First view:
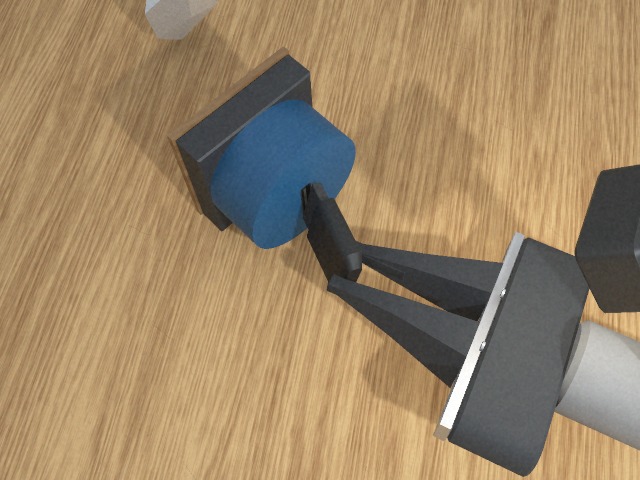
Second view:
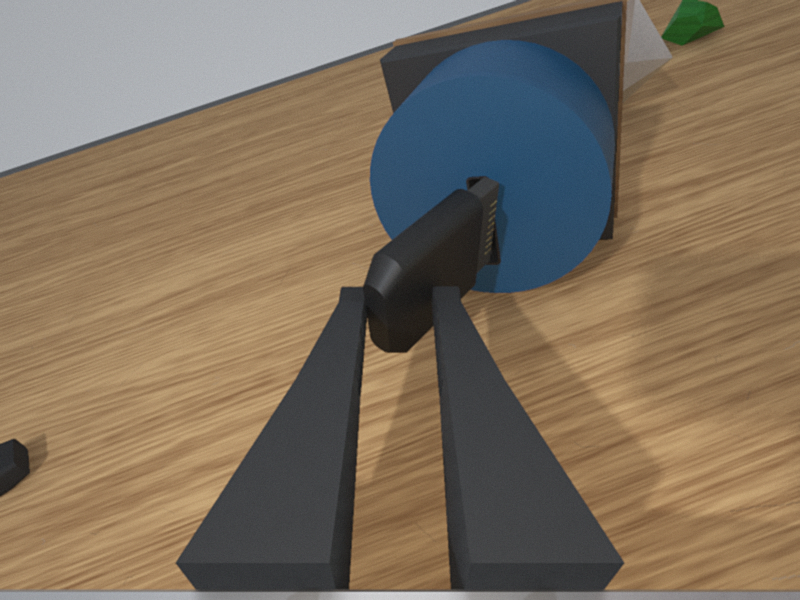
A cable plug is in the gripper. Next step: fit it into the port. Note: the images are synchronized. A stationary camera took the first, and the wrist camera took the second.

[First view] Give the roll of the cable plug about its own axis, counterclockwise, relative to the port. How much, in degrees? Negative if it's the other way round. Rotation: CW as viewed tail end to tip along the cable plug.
-14
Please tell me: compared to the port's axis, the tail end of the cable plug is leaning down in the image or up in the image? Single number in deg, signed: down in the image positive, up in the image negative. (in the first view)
19
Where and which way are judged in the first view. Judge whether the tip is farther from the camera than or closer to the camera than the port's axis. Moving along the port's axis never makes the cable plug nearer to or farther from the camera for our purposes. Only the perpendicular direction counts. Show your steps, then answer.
The first view: tip at [311, 200], port at [306, 201]
The second view: tip at [487, 221], port at [484, 223]
Let g be the gap along the axis, d the offset away from the first view's camera, and s the offset downward in the first view
s ≈ -2.1 mm
In the first view it looks 1.4 mm out along the axis: 0.92 g + 0.38 d = 1.4
In the second view it looks 0.6 mm across the axis (right is positive): 0.71 d - 0.71 s = 0.6
Solving: g = 2.0 mm, d = -1.3 mm
Final answer: Closer
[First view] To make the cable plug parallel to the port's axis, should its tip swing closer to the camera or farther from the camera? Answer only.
Closer
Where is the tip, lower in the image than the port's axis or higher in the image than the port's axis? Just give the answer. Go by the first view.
Higher
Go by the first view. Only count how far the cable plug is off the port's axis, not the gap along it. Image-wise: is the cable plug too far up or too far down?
Too far up
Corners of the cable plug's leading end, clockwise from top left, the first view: [311, 184], [321, 181], [311, 215], [302, 217]
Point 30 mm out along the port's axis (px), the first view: [345, 236]
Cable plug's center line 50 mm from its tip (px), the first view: [349, 277]
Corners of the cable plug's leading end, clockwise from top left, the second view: [484, 175], [499, 182], [489, 261], [476, 255]
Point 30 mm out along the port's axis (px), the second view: [461, 281]
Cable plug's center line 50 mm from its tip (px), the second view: [383, 314]
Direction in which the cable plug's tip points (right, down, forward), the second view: [0.65, -0.58, 0.50]
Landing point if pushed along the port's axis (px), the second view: [488, 218]
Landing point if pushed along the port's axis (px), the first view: [308, 198]
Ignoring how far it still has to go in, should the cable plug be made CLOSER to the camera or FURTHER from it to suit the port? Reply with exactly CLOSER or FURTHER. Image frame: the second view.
FURTHER
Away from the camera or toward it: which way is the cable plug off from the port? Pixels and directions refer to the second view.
toward
